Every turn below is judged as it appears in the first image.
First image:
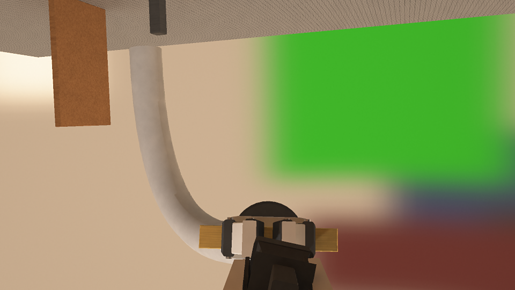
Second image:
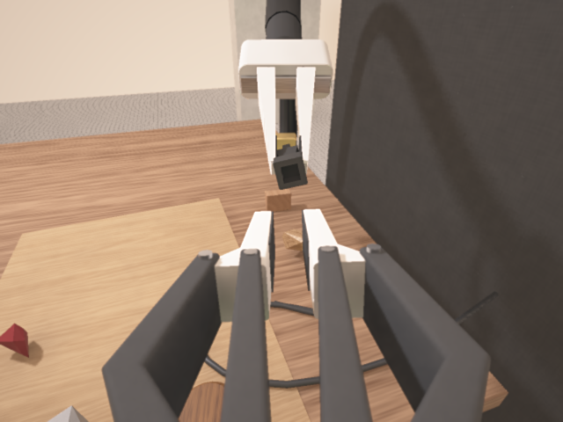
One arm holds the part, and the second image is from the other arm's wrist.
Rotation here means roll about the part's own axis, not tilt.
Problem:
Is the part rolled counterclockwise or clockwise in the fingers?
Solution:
Clockwise
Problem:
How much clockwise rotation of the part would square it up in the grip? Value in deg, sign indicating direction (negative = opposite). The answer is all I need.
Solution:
-13
